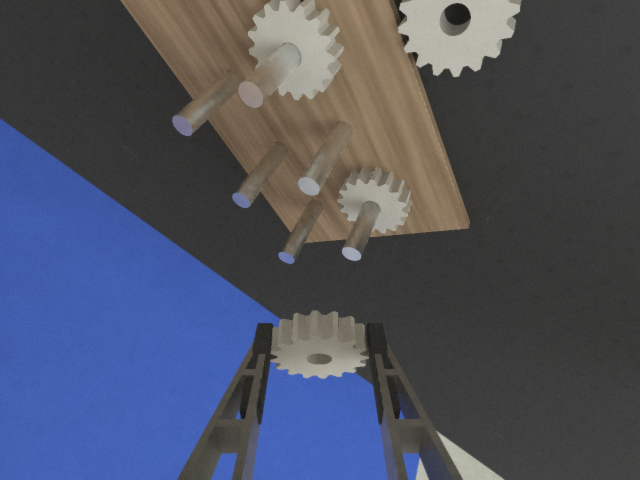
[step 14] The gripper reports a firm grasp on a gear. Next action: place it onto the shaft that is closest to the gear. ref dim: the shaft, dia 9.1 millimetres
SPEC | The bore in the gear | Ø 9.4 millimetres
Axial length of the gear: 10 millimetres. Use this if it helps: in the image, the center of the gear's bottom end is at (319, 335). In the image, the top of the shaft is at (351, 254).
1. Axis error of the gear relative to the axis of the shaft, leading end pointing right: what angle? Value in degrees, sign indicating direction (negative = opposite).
-21

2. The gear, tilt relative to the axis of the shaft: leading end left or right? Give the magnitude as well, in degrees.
left, 21°

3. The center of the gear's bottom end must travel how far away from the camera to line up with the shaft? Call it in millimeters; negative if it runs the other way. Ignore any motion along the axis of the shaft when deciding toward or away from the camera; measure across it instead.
0.0

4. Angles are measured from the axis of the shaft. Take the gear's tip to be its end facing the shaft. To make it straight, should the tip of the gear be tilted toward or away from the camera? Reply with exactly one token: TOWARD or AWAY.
TOWARD

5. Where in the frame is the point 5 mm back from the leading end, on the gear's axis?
(319, 347)

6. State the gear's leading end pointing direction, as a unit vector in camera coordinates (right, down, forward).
[0.00, -0.74, 0.67]

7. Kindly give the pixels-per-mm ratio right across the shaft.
2.2

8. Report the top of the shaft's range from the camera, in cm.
16.4 cm

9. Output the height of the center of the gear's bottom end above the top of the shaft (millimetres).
41.3 mm

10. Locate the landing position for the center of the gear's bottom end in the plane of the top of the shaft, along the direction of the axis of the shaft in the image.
(353, 255)

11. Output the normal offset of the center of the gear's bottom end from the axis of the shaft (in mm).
1.1 mm

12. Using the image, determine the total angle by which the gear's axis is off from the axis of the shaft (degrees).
22°
